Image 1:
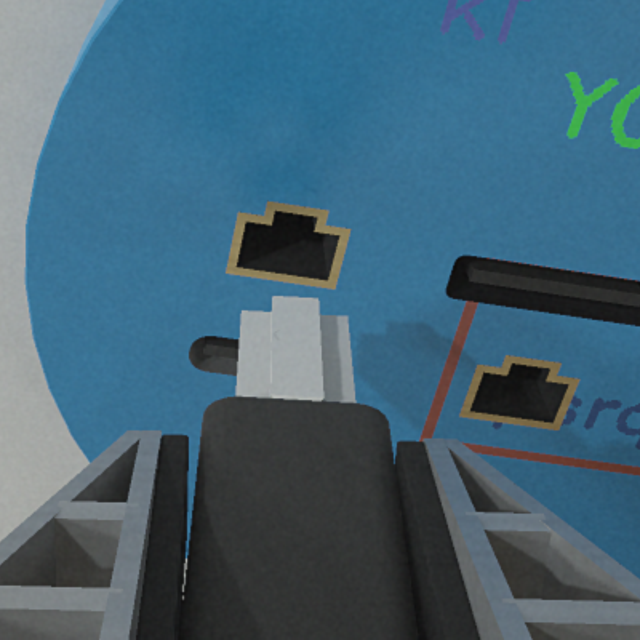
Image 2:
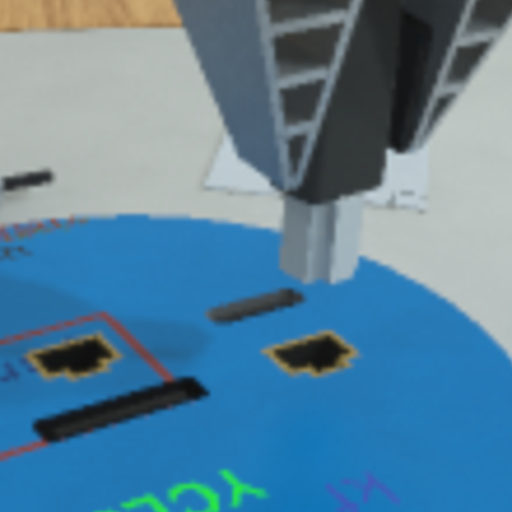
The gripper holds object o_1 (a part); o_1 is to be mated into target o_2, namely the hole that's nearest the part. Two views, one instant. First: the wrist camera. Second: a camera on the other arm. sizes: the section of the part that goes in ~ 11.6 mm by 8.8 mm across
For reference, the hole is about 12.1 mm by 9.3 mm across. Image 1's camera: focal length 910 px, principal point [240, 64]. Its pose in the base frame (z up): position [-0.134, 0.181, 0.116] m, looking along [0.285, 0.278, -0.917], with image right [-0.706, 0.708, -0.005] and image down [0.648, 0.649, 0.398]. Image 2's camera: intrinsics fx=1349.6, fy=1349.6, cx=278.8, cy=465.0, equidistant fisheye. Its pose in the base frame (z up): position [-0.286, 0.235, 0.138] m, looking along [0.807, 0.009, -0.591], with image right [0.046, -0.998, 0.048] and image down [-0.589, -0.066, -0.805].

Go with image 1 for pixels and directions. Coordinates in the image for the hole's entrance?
[287, 251]

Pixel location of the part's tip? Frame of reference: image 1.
[292, 335]

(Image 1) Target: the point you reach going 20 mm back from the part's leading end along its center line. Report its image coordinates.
[294, 484]

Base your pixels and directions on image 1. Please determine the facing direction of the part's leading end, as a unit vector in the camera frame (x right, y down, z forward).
[0.05, -0.41, 0.91]

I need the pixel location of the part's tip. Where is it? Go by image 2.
[318, 269]

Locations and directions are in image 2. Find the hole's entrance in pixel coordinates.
[311, 352]

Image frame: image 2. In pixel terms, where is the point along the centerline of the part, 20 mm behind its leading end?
[329, 155]

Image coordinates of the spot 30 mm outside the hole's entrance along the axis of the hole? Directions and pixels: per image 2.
[322, 192]

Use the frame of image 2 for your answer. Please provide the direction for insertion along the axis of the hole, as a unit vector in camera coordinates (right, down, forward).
[-0.05, 0.81, 0.59]

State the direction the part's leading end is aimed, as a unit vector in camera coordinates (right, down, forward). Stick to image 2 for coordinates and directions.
[-0.07, 0.82, 0.56]

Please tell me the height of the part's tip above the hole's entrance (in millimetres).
16

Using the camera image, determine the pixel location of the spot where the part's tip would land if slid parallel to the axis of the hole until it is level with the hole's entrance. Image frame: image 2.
[312, 352]

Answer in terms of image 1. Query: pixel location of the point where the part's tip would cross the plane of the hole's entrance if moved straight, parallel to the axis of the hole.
[286, 250]

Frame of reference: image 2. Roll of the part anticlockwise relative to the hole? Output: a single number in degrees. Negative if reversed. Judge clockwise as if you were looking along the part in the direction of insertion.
8.1

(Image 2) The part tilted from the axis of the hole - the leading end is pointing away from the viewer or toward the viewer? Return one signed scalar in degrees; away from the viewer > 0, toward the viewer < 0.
-2.0

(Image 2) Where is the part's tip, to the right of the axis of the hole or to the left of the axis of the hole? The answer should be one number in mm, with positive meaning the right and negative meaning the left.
0
